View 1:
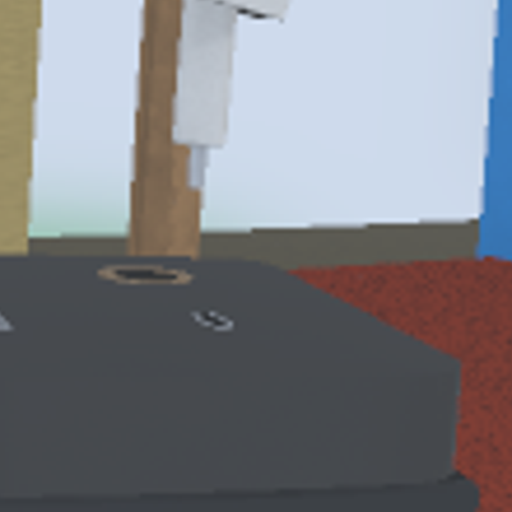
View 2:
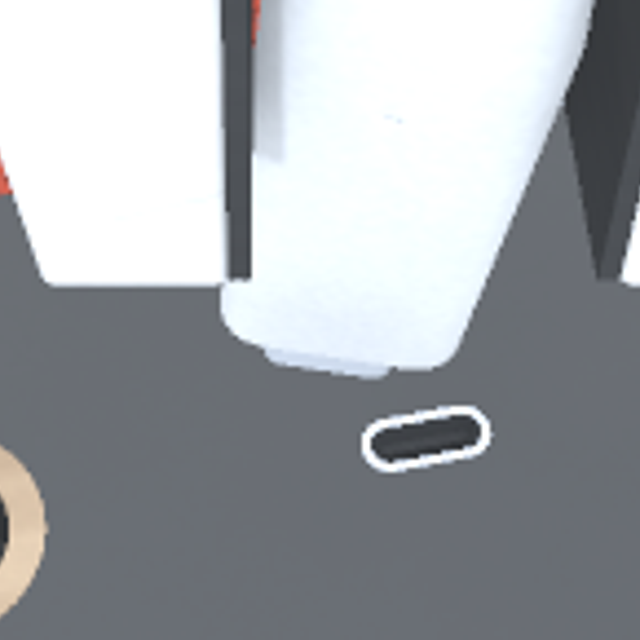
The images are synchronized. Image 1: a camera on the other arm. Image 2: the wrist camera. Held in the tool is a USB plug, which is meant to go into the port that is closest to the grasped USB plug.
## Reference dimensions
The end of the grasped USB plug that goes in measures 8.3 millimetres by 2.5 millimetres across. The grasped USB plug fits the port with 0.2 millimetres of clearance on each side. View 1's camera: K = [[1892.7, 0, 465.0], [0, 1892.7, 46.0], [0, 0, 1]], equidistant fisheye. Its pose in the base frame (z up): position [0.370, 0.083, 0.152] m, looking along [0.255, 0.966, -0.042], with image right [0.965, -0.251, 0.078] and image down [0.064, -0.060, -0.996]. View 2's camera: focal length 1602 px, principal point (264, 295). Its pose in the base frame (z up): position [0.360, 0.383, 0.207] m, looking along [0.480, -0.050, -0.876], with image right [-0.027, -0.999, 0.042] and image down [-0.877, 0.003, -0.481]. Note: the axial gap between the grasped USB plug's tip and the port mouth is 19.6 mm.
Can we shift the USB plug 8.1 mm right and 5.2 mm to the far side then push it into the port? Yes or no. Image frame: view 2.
No. Swing the USB plug's top 3° left, pivoting on its tip. Turn it 20° counterclockwise, as seen from its top. Then make that move, and guide it straight in.
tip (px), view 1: (196, 184)
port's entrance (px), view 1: (213, 320)
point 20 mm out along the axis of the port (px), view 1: (221, 191)
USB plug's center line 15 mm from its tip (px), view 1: (203, 89)
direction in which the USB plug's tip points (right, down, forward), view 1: [-0.10, 0.99, 0.09]
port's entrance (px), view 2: (426, 438)
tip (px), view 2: (327, 355)
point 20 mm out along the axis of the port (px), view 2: (466, 314)
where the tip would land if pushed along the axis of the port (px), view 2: (307, 473)
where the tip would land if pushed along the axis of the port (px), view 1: (188, 308)
